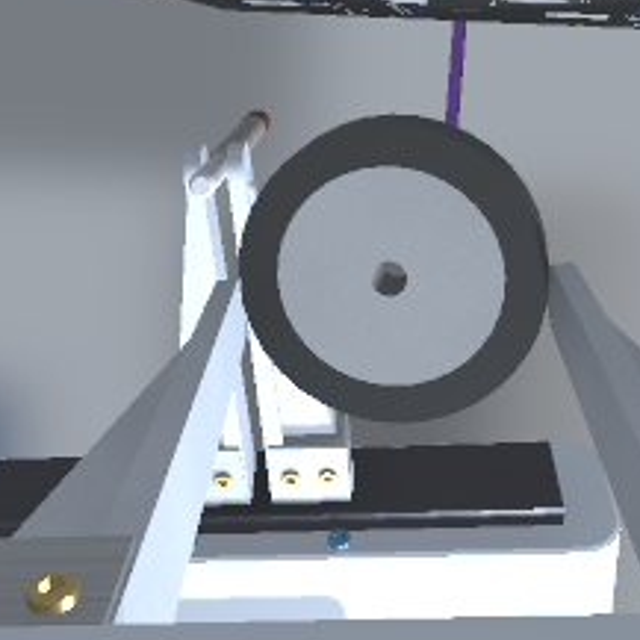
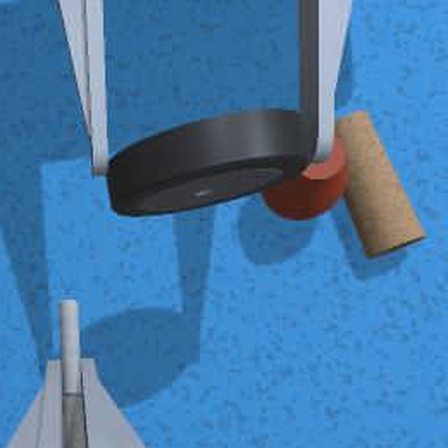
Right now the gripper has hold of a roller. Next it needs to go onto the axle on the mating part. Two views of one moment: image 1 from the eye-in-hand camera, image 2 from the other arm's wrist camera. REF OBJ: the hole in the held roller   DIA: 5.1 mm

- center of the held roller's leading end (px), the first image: (397, 259)
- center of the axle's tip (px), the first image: (201, 186)
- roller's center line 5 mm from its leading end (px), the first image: (393, 269)
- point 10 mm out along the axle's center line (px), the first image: (191, 197)
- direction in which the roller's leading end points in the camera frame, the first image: [0.20, -0.26, 0.95]
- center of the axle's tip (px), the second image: (68, 300)
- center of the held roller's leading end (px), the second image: (207, 192)
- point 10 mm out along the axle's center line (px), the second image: (66, 258)
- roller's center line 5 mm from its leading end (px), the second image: (203, 170)
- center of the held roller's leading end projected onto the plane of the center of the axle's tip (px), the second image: (211, 290)
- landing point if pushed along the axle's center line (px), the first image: (394, 226)
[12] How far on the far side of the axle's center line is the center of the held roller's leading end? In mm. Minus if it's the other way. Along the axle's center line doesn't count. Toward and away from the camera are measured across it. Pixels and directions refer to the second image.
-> -5.1
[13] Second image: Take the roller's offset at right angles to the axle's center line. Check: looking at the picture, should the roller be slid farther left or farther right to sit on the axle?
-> Farther left
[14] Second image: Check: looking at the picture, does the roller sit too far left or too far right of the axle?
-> Too far right
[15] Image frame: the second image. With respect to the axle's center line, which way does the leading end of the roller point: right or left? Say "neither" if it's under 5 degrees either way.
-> right
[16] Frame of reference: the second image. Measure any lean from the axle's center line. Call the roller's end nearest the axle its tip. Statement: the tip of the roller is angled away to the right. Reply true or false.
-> true
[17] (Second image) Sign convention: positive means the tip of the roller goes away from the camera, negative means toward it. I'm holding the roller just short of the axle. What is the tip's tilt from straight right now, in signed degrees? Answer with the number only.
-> 2
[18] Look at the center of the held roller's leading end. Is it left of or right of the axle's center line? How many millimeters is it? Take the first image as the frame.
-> right, 32.6 mm
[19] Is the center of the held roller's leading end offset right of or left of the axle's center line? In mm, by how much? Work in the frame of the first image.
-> right, 32.6 mm
